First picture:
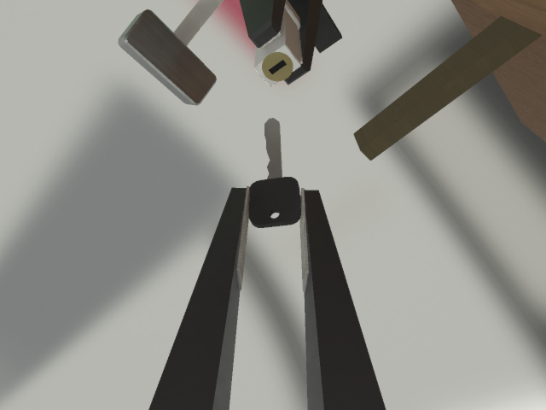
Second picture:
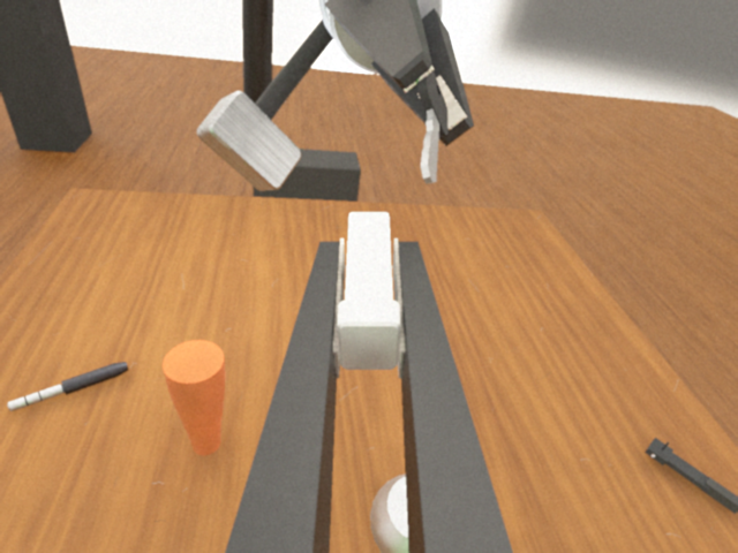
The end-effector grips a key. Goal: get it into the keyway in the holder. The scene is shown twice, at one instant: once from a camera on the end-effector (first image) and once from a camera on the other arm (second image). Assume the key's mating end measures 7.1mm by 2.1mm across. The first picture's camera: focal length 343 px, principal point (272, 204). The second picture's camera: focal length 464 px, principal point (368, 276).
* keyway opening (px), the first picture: (277, 67)
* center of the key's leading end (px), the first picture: (271, 119)
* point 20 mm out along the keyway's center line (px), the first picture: (277, 95)
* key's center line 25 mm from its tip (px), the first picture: (273, 163)
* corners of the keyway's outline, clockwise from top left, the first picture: (268, 70), (283, 59), (286, 64), (272, 74)
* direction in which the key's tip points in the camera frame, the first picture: [-0.03, -0.86, 0.50]
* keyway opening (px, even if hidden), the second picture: (369, 233)
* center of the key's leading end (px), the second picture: (427, 180)
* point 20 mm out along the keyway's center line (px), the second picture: (369, 194)
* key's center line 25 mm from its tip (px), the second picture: (431, 131)
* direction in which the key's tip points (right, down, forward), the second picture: [-0.13, 0.76, -0.64]
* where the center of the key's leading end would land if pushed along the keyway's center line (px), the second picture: (429, 189)
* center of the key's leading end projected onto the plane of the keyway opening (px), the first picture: (271, 113)

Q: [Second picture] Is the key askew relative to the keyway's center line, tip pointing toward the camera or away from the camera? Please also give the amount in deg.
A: 3.0° away

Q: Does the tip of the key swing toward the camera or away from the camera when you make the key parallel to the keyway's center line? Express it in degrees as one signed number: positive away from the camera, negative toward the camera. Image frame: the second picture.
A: -3.0

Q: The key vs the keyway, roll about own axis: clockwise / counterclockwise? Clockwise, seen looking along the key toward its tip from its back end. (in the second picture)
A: clockwise

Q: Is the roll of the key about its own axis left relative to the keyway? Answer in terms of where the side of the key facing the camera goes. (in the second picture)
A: yes

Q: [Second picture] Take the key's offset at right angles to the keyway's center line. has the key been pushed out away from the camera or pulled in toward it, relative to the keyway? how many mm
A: pulled in toward the camera, 14.4 mm

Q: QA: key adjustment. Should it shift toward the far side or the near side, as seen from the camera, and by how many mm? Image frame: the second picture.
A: Far side, 14.4 mm

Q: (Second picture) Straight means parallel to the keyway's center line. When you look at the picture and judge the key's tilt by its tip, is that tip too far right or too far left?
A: The tip is too far left.

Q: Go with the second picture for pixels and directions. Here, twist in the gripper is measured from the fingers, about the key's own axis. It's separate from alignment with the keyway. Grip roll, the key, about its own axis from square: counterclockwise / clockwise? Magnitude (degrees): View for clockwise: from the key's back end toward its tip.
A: 11.6° counterclockwise
